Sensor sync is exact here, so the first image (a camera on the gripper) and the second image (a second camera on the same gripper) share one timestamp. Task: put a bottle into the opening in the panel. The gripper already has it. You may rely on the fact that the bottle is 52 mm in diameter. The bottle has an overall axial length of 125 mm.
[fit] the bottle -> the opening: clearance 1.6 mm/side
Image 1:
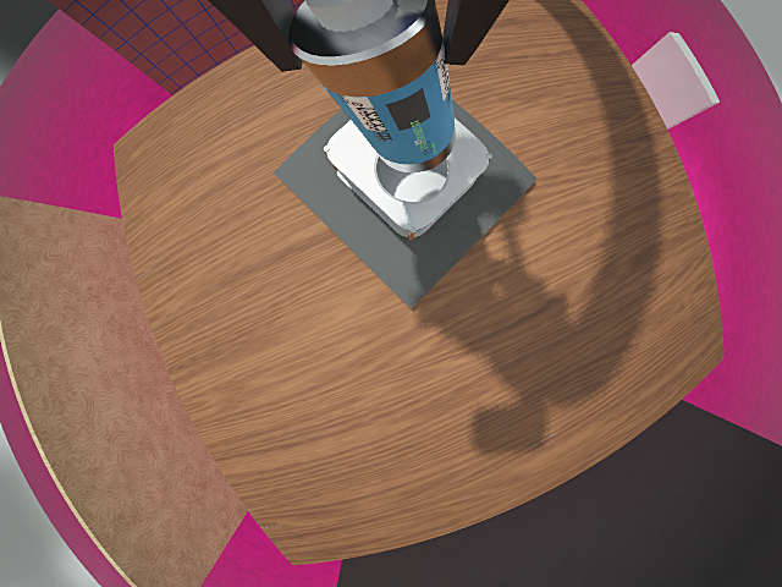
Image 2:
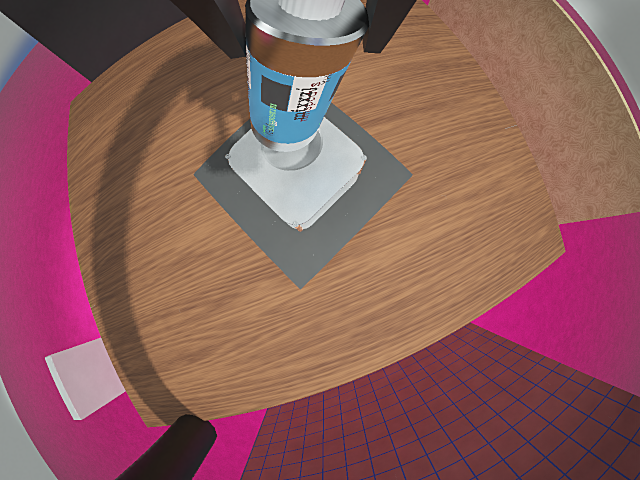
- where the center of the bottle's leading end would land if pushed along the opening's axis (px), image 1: (411, 161)
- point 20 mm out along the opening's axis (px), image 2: (288, 131)
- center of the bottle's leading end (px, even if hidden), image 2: (284, 122)

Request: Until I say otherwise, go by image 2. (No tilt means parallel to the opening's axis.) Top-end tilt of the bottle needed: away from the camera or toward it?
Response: The top end needs tilting 4° away from the camera.

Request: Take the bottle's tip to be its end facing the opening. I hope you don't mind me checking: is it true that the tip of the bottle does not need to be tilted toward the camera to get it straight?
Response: No
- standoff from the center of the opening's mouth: 46.0 mm
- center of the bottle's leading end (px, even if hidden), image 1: (415, 136)
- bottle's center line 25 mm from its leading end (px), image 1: (407, 118)
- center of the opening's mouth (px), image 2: (291, 141)
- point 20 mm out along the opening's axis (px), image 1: (413, 157)
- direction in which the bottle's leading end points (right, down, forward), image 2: [-0.21, 0.05, 0.98]
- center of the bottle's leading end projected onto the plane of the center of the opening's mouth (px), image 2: (291, 145)
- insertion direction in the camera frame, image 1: [0.02, -0.05, 1.00]
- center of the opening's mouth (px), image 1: (412, 167)
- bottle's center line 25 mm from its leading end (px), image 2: (287, 105)
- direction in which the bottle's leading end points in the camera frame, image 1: [0.24, -0.04, 0.97]

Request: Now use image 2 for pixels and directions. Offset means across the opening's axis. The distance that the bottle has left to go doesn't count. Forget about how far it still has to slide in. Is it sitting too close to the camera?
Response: Yes

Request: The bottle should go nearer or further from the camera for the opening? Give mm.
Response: Further, 4.6 mm.
